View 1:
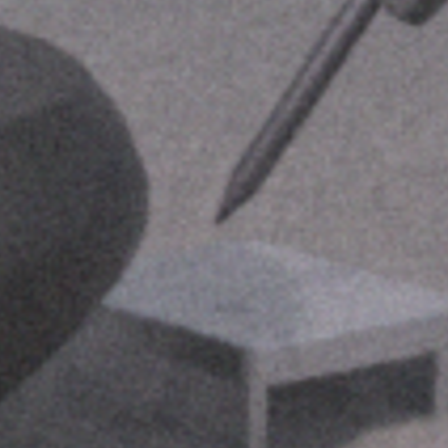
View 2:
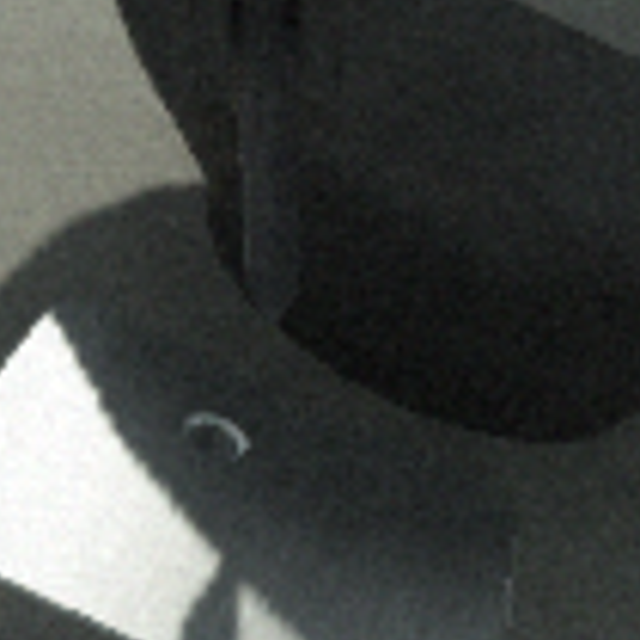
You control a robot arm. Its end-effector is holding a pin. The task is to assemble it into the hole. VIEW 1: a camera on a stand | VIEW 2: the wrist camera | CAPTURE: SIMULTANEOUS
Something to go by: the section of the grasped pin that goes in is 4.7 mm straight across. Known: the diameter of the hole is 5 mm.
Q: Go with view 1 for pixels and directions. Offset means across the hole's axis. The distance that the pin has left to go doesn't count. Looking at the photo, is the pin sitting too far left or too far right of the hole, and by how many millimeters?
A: Too far left, 2.3 mm

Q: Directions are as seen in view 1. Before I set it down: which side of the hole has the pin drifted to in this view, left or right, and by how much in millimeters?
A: Left, 2.3 millimeters

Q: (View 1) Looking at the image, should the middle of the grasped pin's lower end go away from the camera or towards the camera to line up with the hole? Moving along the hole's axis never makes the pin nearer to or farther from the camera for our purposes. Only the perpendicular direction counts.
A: Away

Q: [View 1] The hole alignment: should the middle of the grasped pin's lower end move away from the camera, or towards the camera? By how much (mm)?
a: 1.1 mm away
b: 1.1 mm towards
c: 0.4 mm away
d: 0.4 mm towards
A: a

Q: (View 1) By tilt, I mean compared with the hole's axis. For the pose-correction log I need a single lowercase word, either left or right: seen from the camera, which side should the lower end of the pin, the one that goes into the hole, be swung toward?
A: right

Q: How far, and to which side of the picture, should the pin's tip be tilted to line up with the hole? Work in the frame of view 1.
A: 33° to the right

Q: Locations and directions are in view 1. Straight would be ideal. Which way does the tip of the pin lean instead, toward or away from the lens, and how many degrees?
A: Toward the lens, 12°

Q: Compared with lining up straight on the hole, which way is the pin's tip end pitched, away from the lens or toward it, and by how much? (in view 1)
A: Toward the lens, 12°

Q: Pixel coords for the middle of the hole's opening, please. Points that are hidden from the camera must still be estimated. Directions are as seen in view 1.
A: [231, 306]

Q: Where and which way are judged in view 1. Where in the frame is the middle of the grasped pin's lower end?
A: [216, 225]

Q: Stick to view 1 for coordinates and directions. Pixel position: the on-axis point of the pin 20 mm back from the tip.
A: [294, 107]

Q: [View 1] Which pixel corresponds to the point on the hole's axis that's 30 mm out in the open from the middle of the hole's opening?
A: [234, 101]

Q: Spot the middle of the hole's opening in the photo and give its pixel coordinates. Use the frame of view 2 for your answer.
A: [215, 435]

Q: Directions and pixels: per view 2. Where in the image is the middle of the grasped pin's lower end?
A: [274, 323]

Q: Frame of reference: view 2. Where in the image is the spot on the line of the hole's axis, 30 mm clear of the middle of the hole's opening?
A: [335, 167]

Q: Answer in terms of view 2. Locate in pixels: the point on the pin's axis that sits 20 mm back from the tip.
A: [270, 197]

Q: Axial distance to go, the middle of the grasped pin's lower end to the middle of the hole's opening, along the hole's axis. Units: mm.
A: 12.2 mm

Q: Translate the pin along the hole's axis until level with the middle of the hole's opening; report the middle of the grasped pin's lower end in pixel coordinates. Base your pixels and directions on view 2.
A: [228, 425]

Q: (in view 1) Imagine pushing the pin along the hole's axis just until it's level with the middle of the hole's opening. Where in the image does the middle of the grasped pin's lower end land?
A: [214, 307]
